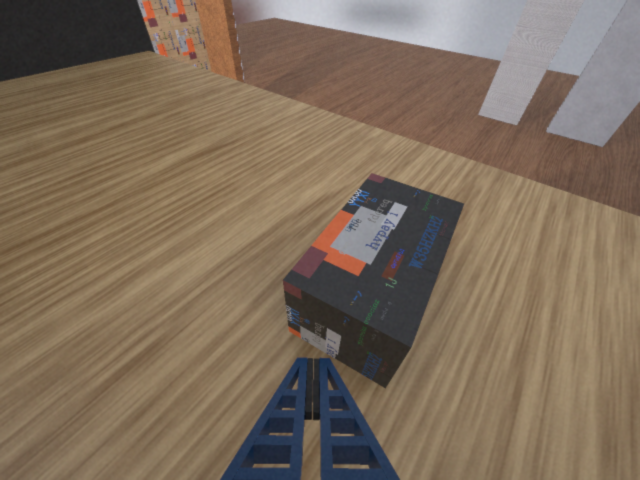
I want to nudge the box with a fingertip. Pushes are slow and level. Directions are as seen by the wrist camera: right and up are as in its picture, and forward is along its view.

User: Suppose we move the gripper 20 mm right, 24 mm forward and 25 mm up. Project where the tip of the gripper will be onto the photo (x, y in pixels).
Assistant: [353, 294]

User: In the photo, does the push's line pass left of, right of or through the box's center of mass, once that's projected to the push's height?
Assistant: Through it

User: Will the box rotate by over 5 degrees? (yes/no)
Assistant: no
